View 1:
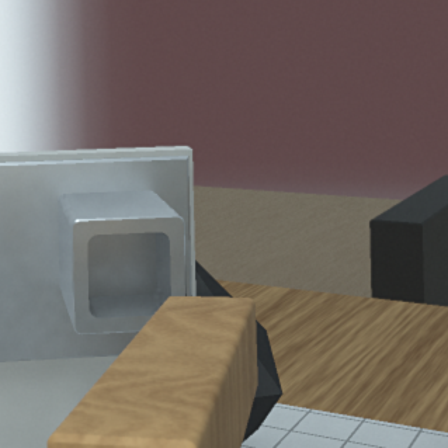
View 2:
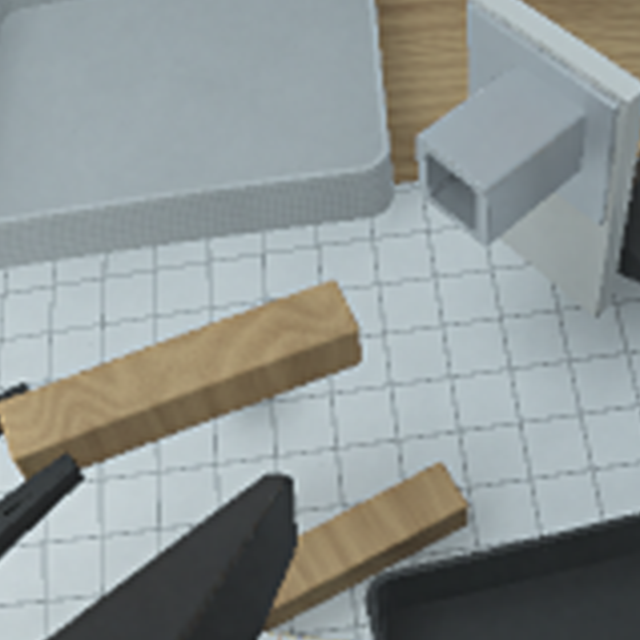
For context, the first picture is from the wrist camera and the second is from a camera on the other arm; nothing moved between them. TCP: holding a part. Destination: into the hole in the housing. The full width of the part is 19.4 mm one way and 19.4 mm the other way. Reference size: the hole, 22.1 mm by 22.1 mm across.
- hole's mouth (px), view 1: (129, 275)
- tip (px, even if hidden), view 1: (211, 341)
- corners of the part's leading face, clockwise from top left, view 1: (170, 299), (251, 301), (254, 384), (172, 381)
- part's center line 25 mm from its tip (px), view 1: (197, 369)
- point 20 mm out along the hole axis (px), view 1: (141, 294)
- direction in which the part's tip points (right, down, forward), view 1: [0.24, 0.08, 0.97]
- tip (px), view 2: (349, 321)
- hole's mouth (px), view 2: (451, 193)
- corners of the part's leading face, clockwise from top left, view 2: (336, 280), (360, 328), (362, 361), (339, 315)
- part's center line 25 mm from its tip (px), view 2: (267, 351)
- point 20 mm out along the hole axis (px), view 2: (403, 231)
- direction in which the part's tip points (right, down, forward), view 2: [0.89, -0.35, 0.29]
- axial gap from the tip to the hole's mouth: 51 mm
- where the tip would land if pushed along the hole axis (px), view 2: (475, 218)
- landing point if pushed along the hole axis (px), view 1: (168, 284)
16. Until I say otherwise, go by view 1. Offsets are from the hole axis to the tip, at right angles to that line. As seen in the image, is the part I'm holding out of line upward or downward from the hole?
downward
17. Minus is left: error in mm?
10 mm
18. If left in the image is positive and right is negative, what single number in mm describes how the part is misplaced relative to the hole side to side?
-10 mm
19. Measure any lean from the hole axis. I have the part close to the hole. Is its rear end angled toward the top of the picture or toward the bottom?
Top
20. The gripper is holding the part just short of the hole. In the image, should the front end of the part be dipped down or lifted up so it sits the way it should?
up
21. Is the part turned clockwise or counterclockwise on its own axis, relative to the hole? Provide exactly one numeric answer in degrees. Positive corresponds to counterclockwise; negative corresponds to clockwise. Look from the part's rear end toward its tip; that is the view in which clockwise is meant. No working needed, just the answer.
0
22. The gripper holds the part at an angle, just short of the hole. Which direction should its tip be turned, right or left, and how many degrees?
Left, 19 degrees
